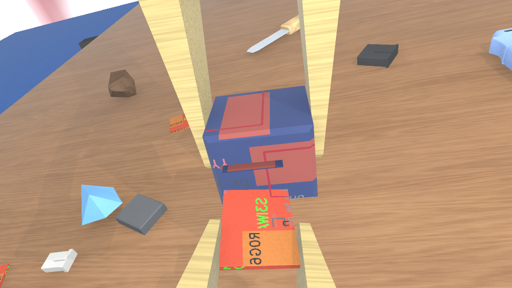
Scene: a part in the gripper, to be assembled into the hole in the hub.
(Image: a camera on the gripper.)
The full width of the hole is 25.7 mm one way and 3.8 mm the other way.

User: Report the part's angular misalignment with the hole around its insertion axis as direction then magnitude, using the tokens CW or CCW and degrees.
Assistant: CW 10
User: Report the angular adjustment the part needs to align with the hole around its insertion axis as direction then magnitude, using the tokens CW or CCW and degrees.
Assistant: CCW 10
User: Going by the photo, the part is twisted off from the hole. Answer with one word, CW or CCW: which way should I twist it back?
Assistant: CCW
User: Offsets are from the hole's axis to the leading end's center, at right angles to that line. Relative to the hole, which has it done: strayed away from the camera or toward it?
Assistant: away
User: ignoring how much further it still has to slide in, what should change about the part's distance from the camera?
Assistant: make it closer
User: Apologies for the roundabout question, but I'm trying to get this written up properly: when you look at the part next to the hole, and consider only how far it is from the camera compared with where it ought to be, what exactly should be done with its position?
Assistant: Move it closer to the camera
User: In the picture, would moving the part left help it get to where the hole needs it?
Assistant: Yes
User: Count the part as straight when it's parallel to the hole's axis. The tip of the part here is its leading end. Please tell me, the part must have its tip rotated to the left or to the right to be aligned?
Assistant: To the right.
